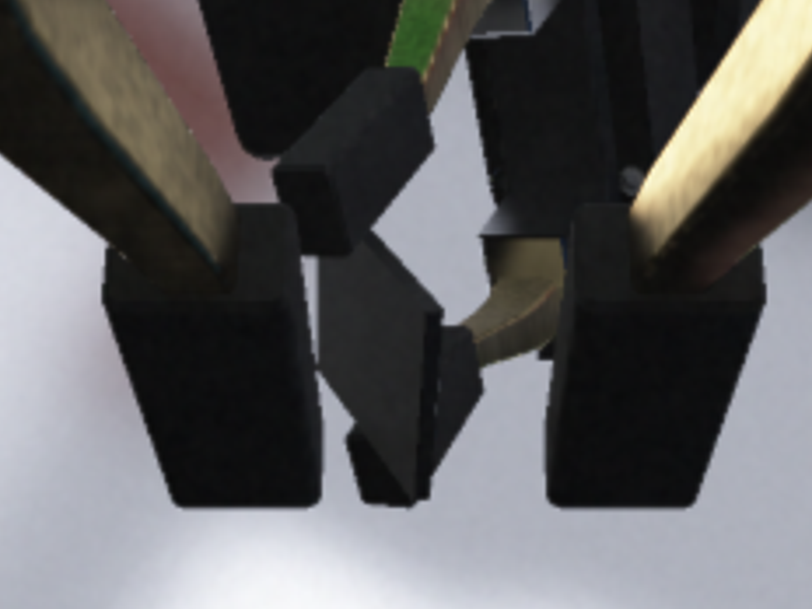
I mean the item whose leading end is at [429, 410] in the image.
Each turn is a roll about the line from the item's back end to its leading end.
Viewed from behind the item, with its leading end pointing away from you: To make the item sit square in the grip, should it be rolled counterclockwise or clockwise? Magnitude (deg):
14° clockwise

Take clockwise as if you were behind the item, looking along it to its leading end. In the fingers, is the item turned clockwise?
no

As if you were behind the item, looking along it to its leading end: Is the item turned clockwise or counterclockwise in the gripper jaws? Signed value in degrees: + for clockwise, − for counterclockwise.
-14

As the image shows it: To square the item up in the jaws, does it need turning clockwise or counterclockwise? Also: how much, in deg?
14° counterclockwise

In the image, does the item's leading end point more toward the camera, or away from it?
toward
